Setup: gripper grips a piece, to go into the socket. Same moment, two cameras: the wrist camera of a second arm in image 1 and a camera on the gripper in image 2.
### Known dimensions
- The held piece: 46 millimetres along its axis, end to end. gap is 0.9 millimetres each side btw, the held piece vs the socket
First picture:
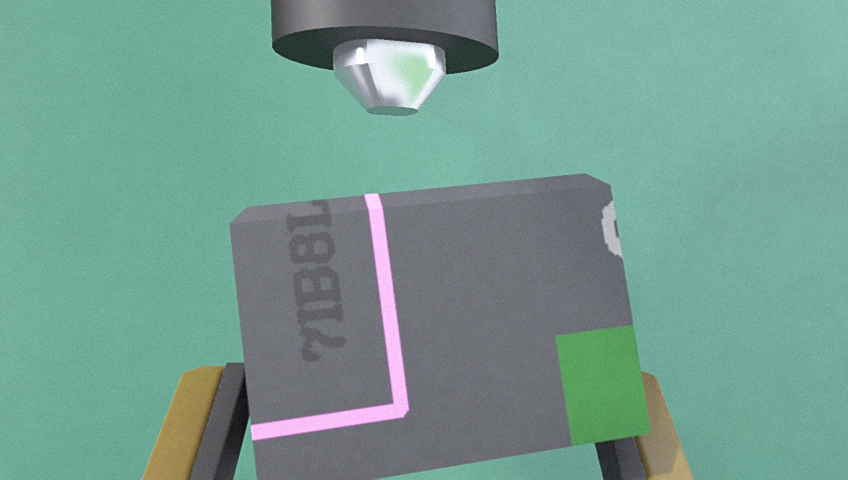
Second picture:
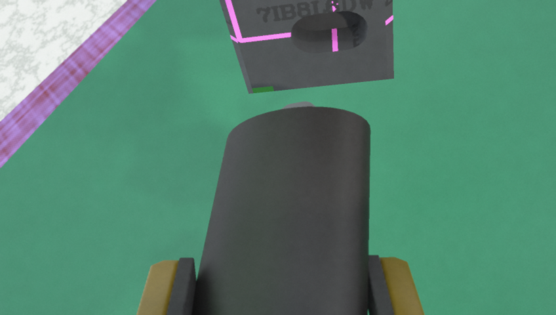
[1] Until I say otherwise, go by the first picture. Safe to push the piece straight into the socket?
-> Not yet. Swing the piece's tail end 5 degrees left, pivoting on its tip. Roll it 11 degrees clockwise, as seen from its tail end. Move the piece 5.7 mm left and 6.7 mm to the near side. Then push it straight in.

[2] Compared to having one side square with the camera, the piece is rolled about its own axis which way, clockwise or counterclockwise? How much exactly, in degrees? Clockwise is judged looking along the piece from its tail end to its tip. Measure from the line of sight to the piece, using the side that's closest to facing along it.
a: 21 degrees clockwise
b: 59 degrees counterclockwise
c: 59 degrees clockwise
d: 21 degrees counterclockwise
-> d

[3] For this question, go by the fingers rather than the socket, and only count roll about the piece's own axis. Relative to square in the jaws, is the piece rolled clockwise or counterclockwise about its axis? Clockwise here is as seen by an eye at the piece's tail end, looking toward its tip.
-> Counterclockwise
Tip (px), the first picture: (392, 111)
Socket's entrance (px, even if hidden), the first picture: (356, 228)
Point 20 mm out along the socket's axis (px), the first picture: (333, 49)
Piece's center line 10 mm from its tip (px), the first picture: (388, 29)
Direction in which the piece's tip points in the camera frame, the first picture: [0.05, 0.99, -0.13]
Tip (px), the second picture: (299, 108)
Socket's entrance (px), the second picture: (329, 33)
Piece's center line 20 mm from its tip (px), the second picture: (289, 195)
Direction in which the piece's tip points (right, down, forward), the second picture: [0.11, -0.80, 0.60]
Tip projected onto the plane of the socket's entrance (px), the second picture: (299, 58)
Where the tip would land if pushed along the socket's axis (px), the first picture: (408, 230)

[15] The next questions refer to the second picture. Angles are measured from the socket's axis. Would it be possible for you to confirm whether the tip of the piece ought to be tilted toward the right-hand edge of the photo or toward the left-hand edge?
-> It ought to be tilted toward the left-hand edge.

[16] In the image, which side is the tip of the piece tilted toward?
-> Right
